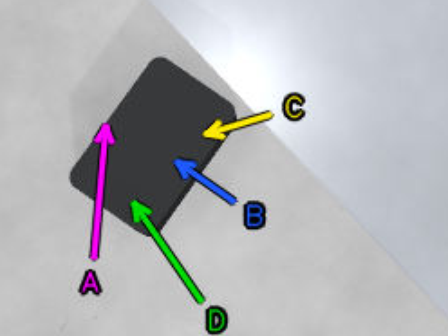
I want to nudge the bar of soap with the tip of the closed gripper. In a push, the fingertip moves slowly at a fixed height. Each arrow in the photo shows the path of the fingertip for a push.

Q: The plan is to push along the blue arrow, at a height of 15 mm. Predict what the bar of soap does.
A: It slides along with almost no turn.
